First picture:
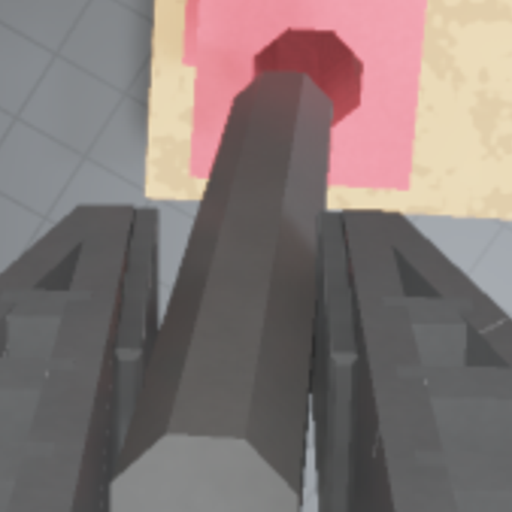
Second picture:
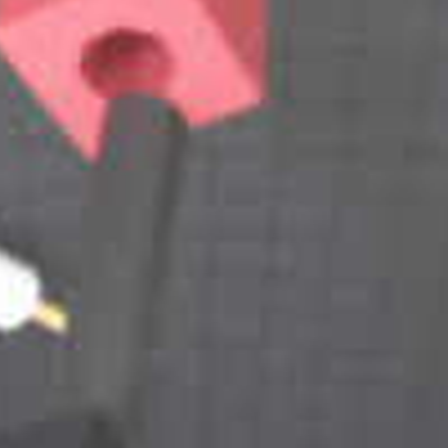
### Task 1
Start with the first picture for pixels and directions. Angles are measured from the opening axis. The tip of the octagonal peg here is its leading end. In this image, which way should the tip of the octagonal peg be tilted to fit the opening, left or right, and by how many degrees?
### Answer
Left, 4 degrees
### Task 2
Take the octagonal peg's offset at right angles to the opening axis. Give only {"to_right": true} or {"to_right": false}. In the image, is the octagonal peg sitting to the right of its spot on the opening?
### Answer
{"to_right": false}
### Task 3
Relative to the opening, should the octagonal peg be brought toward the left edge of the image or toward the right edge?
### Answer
It should be brought toward the right edge.
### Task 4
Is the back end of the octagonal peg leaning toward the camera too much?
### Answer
Yes
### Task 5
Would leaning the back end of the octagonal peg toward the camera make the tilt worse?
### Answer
Yes
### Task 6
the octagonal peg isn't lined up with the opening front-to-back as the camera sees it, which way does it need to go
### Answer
forward, toward the camera
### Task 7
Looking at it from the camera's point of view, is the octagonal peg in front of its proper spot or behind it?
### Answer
behind
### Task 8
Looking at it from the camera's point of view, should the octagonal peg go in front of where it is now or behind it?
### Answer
front
